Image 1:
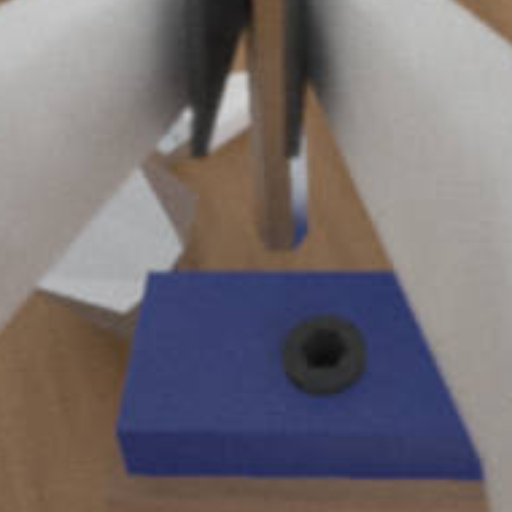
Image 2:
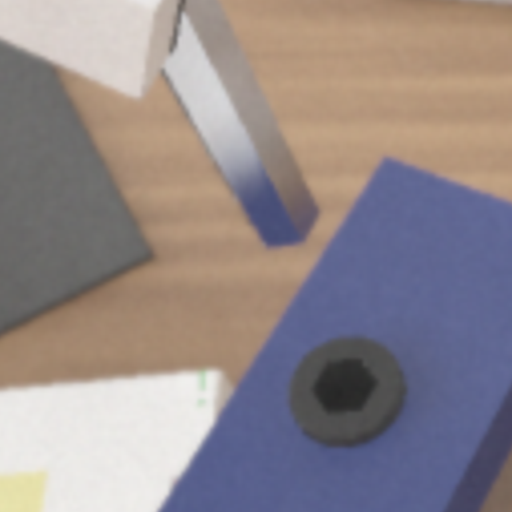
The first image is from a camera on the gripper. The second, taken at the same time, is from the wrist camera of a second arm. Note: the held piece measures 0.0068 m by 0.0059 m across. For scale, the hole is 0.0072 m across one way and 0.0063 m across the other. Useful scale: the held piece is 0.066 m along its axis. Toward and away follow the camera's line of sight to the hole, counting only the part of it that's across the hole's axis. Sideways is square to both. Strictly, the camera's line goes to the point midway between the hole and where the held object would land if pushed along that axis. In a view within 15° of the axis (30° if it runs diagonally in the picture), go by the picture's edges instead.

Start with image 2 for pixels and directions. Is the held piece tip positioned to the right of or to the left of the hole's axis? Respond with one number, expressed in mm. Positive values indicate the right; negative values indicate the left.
1.7
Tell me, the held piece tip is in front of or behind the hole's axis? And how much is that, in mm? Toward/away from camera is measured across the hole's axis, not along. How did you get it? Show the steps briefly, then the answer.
Image 2: leading end at (285, 220), hole at (344, 385)
Image 1: leading end at (282, 236), hole at (323, 348)
Let g be the gap along the axis, d the offset away from image 2's camera, and s the offset to the right in image 2
s ≈ 1.7 mm
In image 2 it looks 16.3 mm out along the axis: 0.47 g + 0.88 d - 0.01 s = 16.3
In image 1 it looks 14.6 mm out along the axis: 0.57 g - 0.57 d + 0.59 s = 14.6
Solving: g = 27.6 mm, d = 3.8 mm
Answer: 3.8 mm behind
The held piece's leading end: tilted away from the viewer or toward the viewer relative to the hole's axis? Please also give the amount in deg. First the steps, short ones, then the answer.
If it were straight, the held piece would be seen about 34° from end-on
It's seen about 32° from end-on
Its back end leans 34 - 32 = 2° toward the viewer, so its leading end points away from the viewer
Answer: 2 deg away
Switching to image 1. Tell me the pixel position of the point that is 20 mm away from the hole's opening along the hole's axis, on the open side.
(314, 260)
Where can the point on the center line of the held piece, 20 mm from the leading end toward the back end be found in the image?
(277, 126)
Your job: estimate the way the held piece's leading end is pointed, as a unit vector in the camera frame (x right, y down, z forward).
[0.00, 0.81, 0.59]
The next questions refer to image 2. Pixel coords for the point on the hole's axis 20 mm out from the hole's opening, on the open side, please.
(301, 297)
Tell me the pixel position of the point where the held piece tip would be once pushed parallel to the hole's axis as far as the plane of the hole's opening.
(346, 351)
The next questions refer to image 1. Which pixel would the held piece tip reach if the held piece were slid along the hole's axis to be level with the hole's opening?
(297, 360)
